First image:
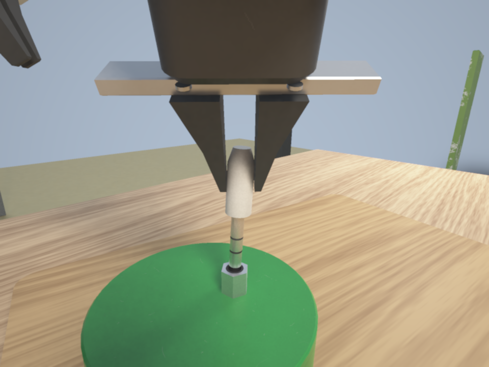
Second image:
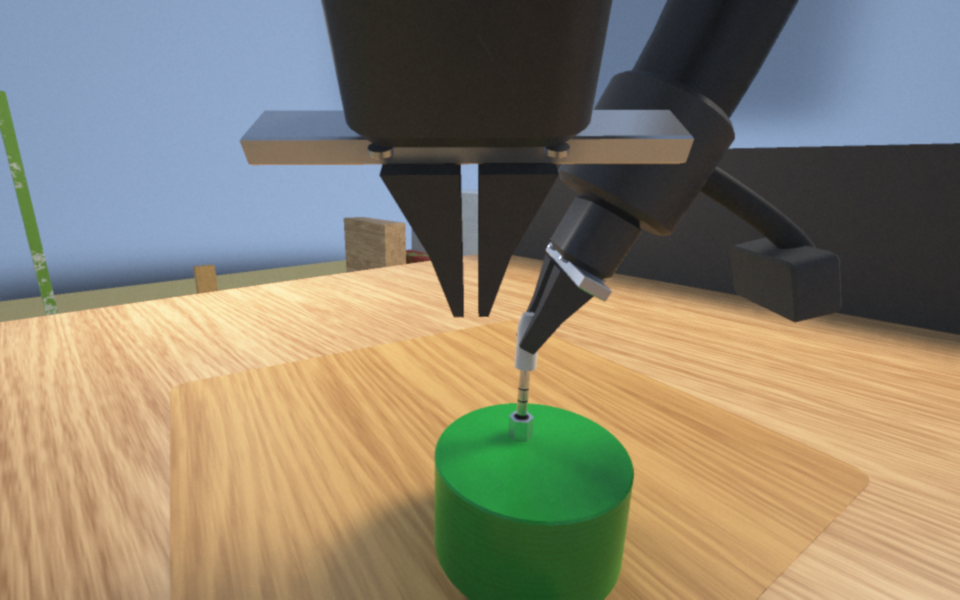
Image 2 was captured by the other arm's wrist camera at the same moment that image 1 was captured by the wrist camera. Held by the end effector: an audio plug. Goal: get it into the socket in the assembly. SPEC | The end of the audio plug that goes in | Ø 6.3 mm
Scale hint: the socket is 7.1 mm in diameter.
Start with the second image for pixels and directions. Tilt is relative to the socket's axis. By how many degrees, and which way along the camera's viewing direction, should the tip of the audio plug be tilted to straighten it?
3° away from the camera
